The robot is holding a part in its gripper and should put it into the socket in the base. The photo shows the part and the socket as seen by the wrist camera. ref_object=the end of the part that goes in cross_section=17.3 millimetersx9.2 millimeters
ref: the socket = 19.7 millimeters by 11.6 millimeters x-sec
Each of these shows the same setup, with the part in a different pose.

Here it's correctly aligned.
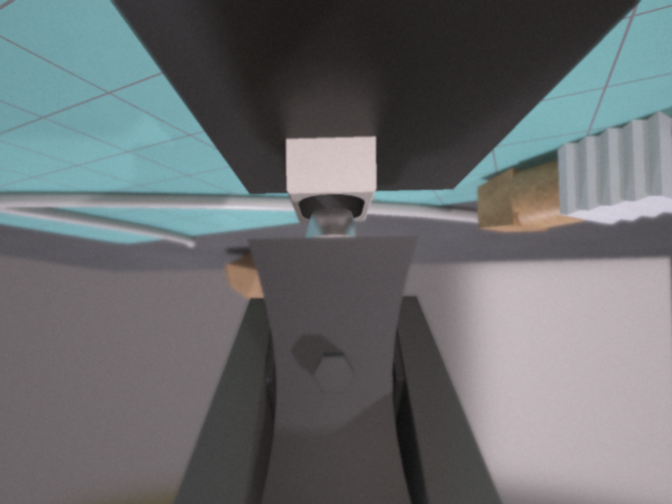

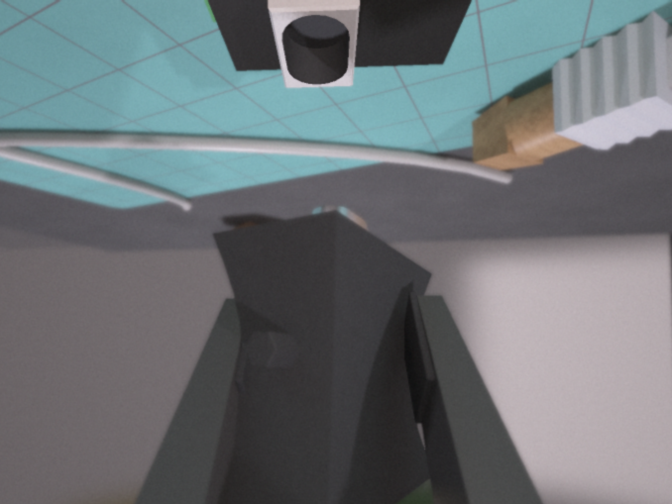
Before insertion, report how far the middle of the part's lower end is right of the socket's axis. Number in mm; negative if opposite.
+3.9
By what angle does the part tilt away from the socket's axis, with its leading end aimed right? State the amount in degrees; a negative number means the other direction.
+3
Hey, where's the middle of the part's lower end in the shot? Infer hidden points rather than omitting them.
(340, 217)
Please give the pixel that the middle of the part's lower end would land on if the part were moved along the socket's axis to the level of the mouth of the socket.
(338, 69)
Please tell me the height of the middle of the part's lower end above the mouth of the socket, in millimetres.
28.7

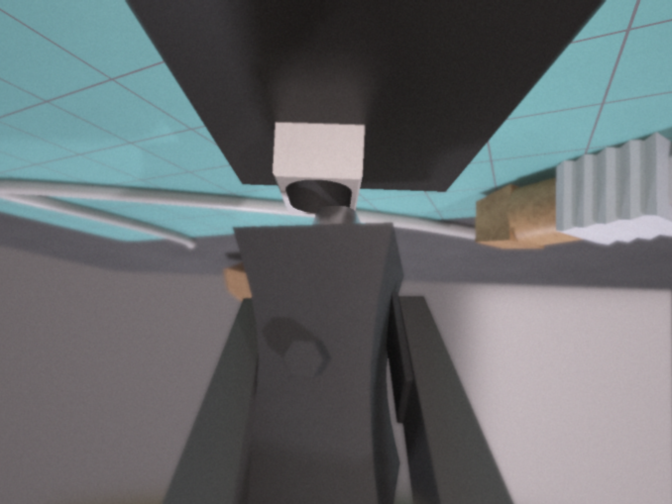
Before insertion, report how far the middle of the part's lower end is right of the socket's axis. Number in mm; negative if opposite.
+3.9
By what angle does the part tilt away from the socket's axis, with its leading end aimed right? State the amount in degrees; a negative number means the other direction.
0
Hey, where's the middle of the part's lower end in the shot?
(339, 217)
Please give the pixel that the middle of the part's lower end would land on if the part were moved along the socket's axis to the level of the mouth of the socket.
(340, 202)
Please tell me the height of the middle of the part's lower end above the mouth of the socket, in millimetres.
2.8

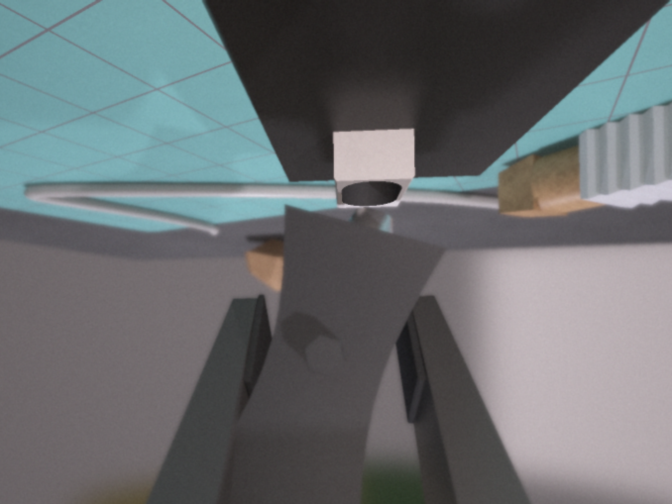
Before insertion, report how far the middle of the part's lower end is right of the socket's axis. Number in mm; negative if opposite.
+0.5
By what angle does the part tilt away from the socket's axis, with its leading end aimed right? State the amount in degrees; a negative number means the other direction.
+17
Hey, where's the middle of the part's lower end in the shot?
(373, 221)
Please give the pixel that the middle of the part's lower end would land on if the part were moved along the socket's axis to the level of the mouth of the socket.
(372, 186)
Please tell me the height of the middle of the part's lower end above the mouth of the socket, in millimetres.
6.6

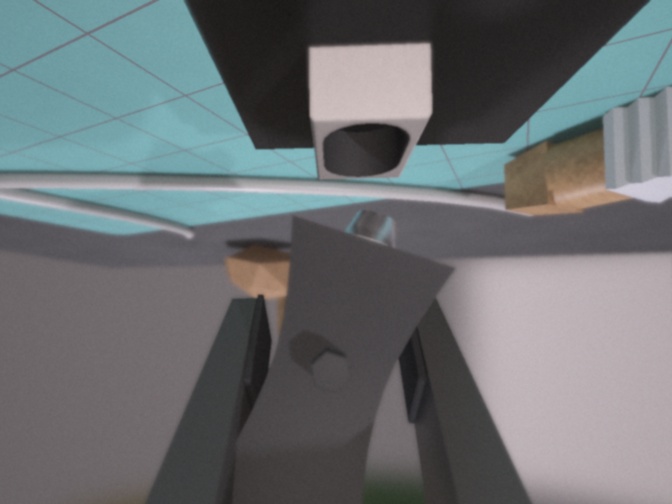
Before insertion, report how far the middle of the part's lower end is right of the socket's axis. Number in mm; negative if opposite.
+1.6
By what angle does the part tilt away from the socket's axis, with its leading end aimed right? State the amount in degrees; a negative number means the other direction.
+19
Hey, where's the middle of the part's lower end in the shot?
(375, 221)
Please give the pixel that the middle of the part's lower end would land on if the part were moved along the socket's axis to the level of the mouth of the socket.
(374, 188)
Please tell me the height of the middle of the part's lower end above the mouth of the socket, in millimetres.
6.1

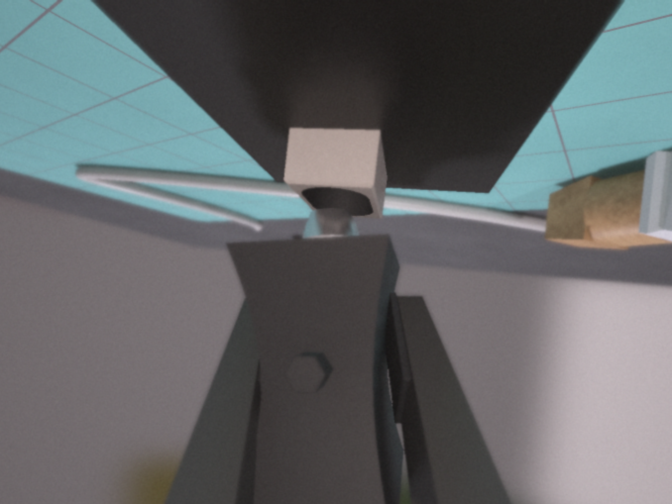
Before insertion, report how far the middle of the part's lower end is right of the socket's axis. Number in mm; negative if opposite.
-0.8
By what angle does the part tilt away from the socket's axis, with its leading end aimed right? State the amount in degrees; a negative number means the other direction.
-7
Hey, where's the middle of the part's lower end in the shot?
(333, 216)
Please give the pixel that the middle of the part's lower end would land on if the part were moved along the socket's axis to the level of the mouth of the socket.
(334, 205)
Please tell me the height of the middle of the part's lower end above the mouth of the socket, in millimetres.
2.1

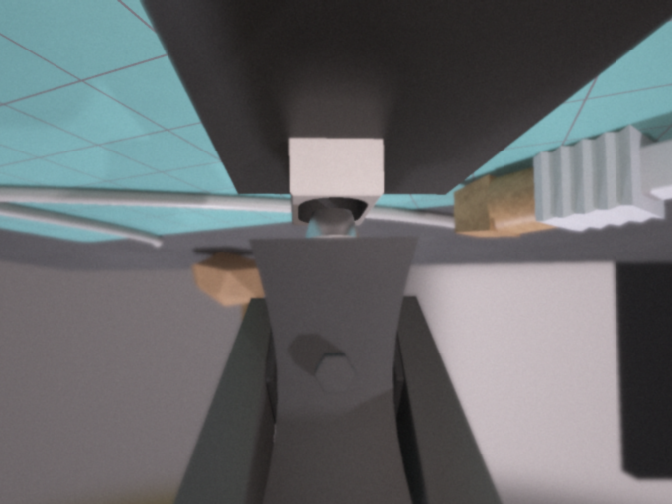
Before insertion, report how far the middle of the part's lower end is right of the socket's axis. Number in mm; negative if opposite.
+0.1
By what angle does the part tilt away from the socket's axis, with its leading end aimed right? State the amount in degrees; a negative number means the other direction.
0
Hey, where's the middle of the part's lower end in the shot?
(331, 216)
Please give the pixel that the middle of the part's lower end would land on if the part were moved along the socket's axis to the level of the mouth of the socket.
(331, 216)
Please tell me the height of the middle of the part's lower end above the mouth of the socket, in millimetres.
0.1

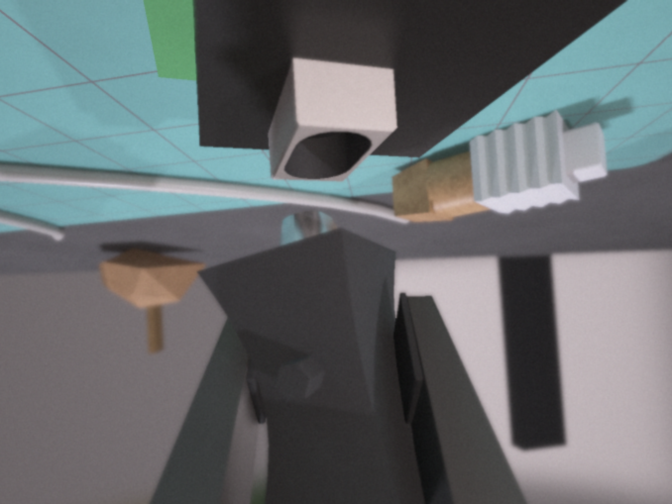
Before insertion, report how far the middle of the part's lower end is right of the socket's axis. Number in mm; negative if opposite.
-3.5
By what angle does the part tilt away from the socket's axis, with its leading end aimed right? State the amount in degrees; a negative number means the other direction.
-9
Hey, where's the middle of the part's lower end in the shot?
(308, 219)
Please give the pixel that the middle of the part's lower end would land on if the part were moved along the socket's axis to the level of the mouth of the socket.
(306, 181)
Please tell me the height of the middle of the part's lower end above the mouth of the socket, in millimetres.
7.1
